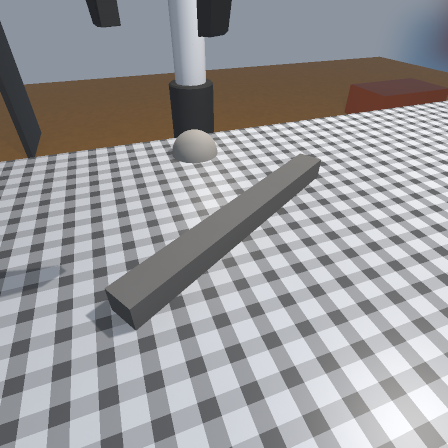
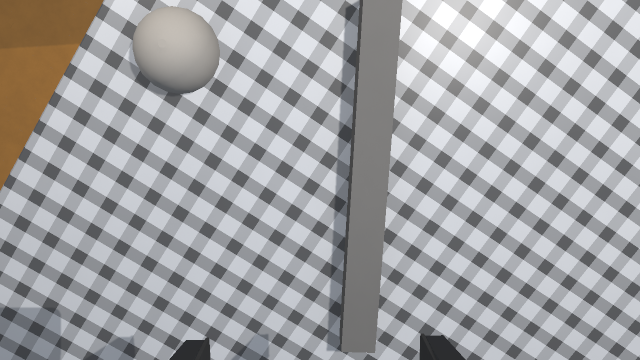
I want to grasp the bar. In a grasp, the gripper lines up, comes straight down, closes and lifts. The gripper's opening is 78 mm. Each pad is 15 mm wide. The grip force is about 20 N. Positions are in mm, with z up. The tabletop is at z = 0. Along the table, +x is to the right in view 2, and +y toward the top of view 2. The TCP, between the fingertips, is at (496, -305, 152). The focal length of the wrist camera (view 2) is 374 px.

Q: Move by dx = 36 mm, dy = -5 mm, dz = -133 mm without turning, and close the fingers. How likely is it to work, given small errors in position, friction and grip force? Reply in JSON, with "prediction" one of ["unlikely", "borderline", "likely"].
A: {"prediction": "borderline"}

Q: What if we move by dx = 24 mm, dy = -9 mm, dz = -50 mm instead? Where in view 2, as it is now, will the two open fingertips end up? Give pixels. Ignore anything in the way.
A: (284, 309) and (436, 307)

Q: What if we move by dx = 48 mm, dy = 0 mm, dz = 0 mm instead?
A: (338, 354) and (544, 350)

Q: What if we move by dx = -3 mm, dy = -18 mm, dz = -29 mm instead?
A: (223, 351) and (393, 348)

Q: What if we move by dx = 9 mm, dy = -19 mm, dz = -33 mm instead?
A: (251, 349) and (416, 345)
